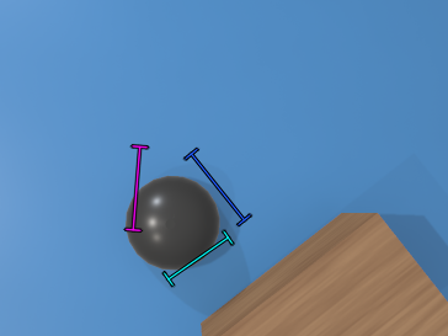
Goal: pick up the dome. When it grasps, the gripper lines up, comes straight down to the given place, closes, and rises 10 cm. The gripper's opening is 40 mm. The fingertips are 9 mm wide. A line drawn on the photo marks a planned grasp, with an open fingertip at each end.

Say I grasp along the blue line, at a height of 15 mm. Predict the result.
The fingers miss it, and close on air.
